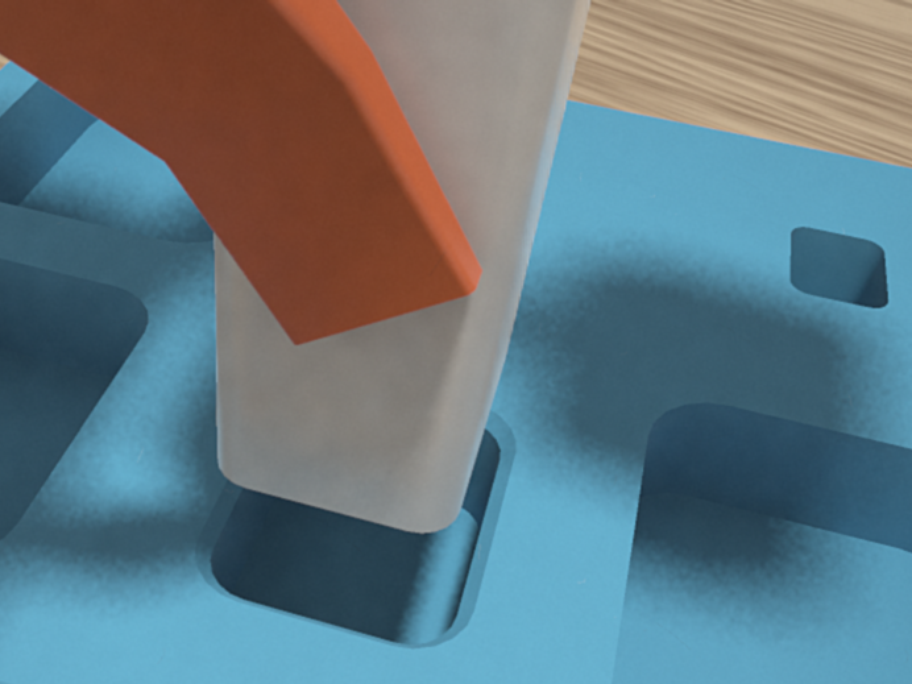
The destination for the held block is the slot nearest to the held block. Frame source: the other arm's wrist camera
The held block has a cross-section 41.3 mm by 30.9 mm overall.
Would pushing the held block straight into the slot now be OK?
Yes. It's lined up and straight, so push it straight in.

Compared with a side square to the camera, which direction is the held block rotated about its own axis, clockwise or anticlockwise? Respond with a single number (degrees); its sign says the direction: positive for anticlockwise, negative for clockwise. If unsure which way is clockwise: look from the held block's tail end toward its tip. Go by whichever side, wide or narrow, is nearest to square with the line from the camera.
-10.4
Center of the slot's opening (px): (364, 492)
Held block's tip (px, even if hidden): (370, 404)
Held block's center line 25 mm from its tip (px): (389, 245)
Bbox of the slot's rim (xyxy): [194, 367, 510, 648]
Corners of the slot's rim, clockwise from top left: (297, 367), (510, 420), (448, 648), (194, 576)
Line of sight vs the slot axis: 43.1°
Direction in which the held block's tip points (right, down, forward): [-0.06, 0.67, 0.74]

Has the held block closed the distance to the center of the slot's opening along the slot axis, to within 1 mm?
No
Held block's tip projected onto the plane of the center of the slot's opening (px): (359, 487)
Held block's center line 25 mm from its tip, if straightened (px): (389, 245)
